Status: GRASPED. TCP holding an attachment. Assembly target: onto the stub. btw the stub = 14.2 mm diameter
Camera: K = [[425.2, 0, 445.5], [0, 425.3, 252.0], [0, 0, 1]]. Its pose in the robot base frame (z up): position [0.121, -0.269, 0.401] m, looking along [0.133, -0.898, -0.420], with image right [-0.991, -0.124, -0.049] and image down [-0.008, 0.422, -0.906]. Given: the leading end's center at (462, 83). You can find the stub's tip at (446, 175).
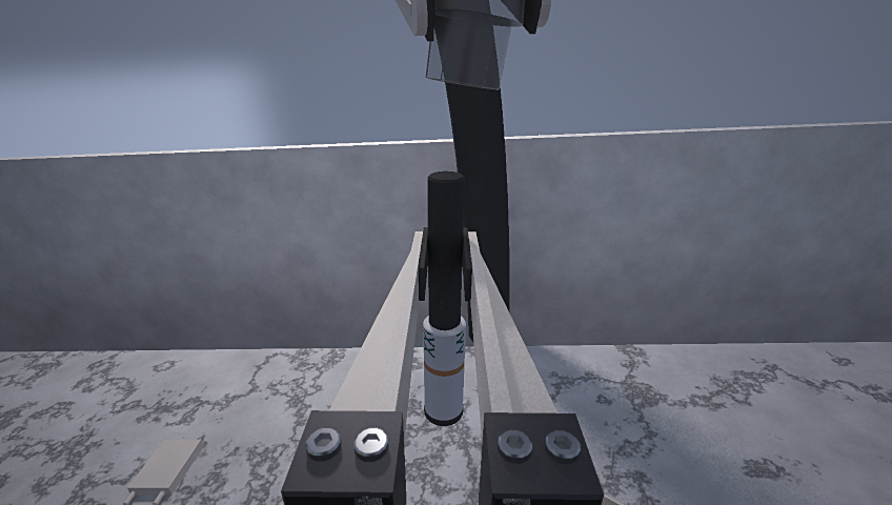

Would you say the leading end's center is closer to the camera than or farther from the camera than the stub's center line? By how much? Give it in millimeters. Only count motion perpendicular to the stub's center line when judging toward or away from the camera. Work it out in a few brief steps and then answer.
Leading end at (462, 83), stub at (446, 175)
Gap along the axis ≈ 32.6 mm
Pushed straight on, it lands at (459, 177)
Its miss has a component of 1.8 px closer to the camera
Scale that way ≈ 0.73 px/mm
Offset = 1.8 / 0.73 = 2.5 mm
So: Closer, 2.5 mm

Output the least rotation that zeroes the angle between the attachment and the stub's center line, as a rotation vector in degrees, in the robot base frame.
[-3, 8, 0]

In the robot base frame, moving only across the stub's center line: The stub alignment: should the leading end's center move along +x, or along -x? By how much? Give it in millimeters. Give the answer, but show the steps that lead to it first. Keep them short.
Move right ≈ -5.2 mm, along [-0.99, -0.10, -0.06]
Move farther from the camera ≈ 2.4 mm, along [0.10, -0.99, 0.01]
x: -5.2 × -0.99 + 2.4 × 0.1 = 5.4 mm
So: +x, 5.4 mm

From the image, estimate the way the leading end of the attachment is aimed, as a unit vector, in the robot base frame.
[0.19, 0.04, -0.98]

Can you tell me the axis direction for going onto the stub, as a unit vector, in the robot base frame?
[0.06, -0.01, -1.00]

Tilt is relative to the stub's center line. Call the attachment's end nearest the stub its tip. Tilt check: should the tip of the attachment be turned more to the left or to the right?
right

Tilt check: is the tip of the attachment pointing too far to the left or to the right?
left

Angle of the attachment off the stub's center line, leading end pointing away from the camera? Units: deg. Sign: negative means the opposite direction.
-2

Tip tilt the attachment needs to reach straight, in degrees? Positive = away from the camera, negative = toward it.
+2°

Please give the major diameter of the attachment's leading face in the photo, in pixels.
75 px

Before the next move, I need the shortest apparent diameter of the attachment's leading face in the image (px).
3 px

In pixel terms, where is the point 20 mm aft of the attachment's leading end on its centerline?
(472, 17)

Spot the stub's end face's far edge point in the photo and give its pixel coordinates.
(446, 171)

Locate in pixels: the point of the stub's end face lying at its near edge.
(445, 180)

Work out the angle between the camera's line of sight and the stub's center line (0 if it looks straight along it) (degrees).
75°

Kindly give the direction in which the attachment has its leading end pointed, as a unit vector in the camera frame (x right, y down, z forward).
[-0.15, 0.91, 0.40]

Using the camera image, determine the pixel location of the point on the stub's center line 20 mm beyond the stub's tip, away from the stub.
(446, 120)

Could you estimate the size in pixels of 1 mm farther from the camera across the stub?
0.7

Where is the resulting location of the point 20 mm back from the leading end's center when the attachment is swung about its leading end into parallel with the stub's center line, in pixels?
(464, 16)

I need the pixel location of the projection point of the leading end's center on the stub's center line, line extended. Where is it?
(447, 82)

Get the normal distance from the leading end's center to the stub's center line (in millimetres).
5.7 mm
